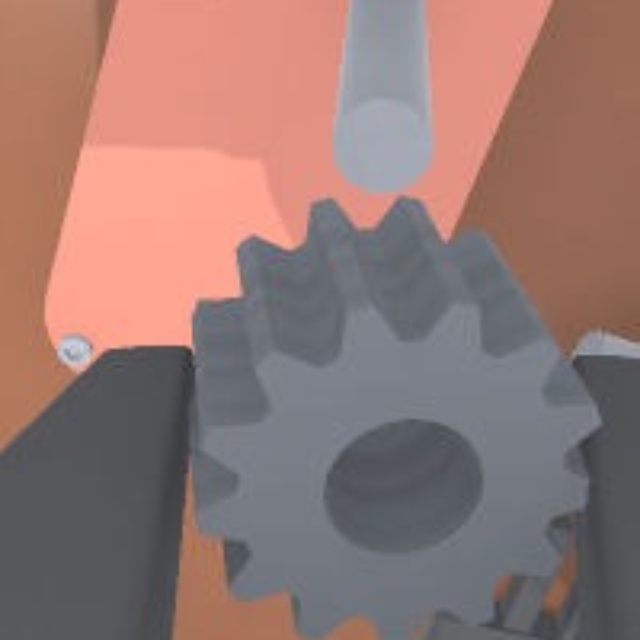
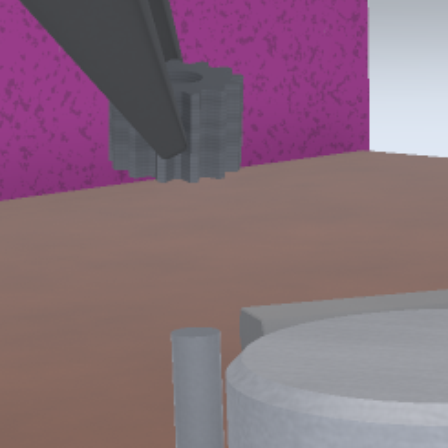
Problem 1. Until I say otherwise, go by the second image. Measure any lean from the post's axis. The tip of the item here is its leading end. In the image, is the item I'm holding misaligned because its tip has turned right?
No

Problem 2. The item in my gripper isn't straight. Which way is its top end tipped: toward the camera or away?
Toward the camera.

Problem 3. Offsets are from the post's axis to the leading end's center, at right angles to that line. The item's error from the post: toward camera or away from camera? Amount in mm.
Away from camera, 1 mm.

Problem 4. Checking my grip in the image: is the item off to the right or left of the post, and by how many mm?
Left, 2 mm

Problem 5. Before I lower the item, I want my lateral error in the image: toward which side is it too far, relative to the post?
The left.

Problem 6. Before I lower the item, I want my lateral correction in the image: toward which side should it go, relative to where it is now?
The right.
